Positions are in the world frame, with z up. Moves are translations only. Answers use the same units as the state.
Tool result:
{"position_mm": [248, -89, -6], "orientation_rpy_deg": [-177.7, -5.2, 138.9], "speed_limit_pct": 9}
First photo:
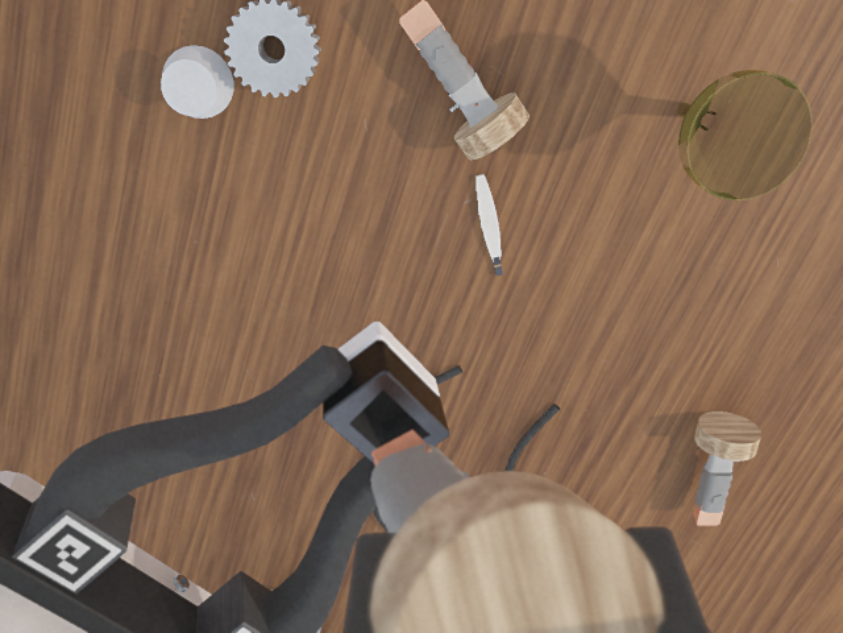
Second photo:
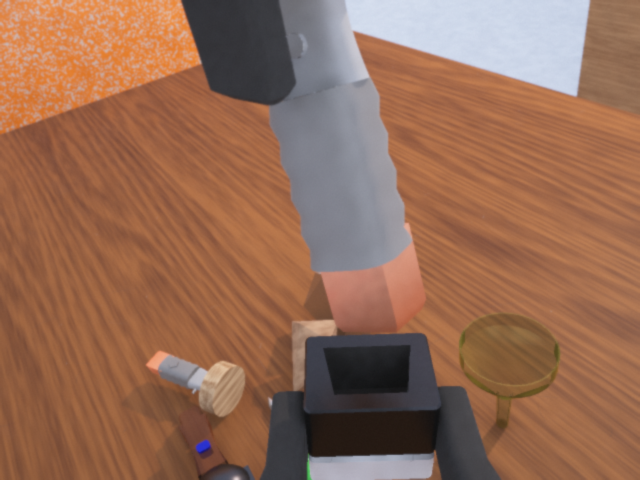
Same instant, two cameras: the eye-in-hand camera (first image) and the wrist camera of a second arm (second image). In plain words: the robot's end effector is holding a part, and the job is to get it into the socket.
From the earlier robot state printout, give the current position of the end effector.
[248, -89, -6]
